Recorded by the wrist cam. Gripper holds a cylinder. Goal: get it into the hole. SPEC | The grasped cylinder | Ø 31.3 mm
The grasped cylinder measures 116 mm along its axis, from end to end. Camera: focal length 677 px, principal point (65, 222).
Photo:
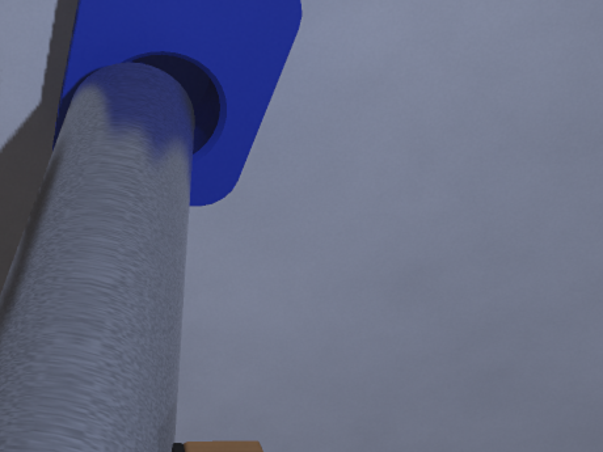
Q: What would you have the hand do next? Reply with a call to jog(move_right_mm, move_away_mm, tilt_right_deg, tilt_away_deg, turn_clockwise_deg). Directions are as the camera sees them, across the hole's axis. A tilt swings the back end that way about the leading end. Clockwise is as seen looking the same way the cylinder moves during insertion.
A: jog(6.6, 3.4, 7, 0, 0)
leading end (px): (130, 121)
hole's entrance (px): (156, 116)
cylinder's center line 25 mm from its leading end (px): (119, 176)
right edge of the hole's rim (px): (220, 111)
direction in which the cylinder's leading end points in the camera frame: [0.18, -0.61, 0.77]
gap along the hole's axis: 7.5 mm
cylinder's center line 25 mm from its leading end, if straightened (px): (132, 176)
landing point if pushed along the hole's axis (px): (130, 107)
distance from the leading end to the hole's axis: 7.4 mm
